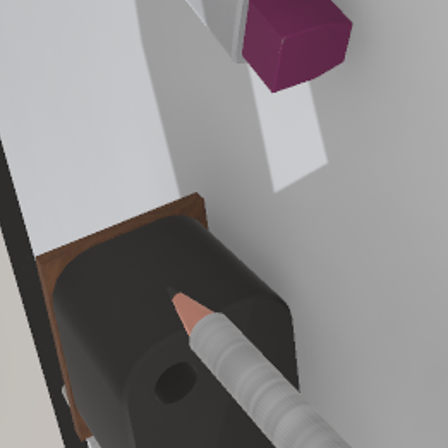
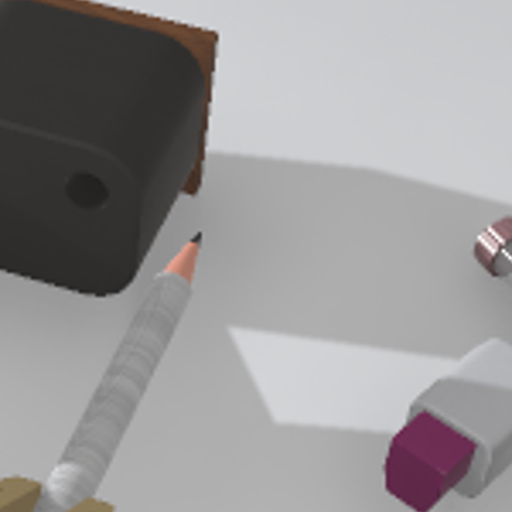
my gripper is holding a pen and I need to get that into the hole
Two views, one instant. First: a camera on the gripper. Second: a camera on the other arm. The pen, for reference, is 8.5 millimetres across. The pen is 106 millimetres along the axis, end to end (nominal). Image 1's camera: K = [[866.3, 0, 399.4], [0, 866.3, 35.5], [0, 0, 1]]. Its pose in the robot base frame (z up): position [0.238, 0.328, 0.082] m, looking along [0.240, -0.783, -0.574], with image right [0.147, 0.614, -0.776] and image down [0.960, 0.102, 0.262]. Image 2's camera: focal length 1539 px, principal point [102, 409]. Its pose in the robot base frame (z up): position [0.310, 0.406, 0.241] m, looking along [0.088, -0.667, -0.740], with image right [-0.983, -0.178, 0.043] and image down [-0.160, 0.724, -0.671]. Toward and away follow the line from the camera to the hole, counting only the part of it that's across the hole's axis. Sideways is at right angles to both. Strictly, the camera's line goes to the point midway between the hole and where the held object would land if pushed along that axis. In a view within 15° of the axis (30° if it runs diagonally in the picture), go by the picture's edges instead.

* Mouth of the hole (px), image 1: [176, 382]
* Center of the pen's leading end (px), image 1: [168, 288]
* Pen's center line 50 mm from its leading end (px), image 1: [300, 433]
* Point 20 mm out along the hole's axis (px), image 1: [219, 438]
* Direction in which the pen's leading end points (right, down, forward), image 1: [-0.63, -0.27, 0.73]
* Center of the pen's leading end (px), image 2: [199, 233]
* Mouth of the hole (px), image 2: [86, 191]
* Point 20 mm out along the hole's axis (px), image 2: [51, 249]
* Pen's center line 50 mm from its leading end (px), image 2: [117, 396]
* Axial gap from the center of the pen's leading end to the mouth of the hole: 1.9 mm
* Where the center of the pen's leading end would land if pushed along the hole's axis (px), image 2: [202, 227]
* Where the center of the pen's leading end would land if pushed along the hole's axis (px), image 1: [165, 283]
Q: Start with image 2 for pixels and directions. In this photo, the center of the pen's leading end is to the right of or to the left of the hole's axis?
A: Right
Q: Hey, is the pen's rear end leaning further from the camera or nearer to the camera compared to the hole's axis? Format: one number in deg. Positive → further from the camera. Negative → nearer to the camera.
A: 0
